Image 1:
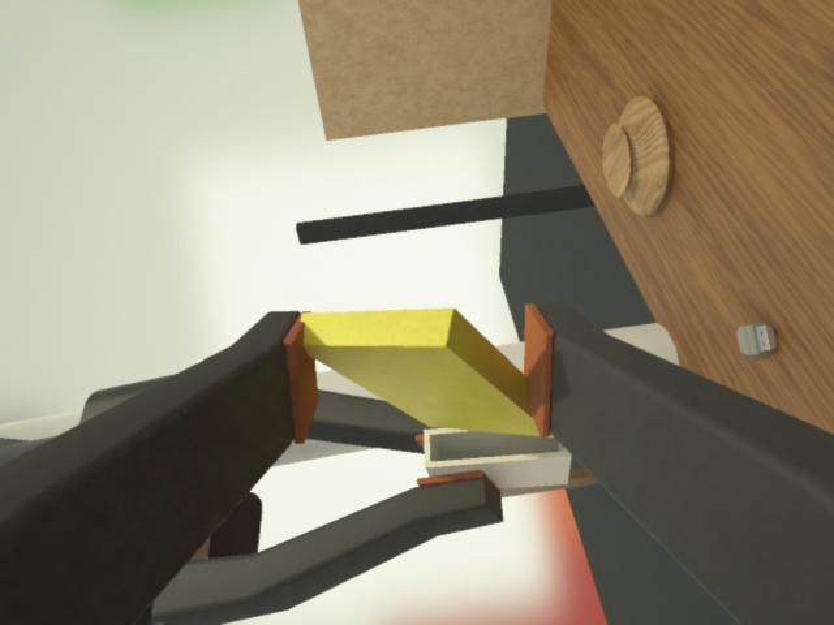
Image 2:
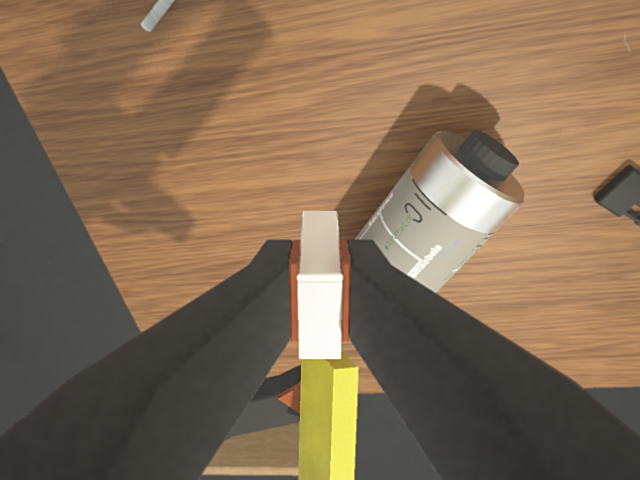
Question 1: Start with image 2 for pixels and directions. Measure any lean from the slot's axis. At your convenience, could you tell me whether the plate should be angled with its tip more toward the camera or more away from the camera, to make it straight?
Toward

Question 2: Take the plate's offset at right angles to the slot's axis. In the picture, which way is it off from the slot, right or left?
right
